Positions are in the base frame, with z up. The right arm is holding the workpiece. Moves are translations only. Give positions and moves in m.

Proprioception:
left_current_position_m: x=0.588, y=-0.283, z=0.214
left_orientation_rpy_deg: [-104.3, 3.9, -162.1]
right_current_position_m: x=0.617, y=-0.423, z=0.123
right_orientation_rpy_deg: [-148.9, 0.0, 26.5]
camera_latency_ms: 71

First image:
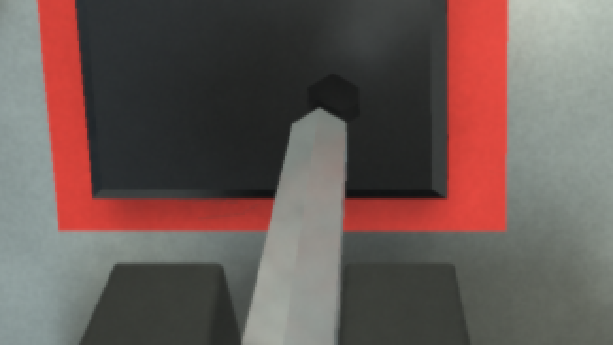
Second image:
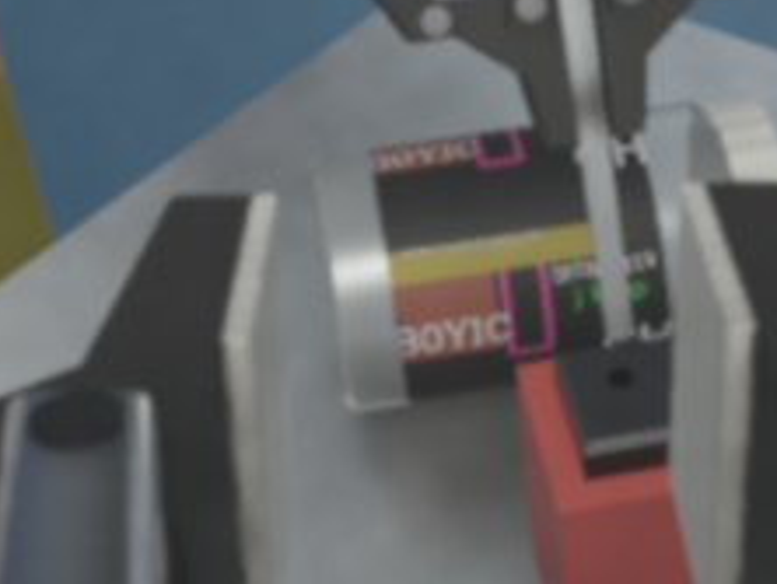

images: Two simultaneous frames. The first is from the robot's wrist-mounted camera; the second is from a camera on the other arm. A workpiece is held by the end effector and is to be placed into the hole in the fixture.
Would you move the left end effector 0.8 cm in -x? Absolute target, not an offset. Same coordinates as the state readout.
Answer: x=0.580, y=-0.283, z=0.214
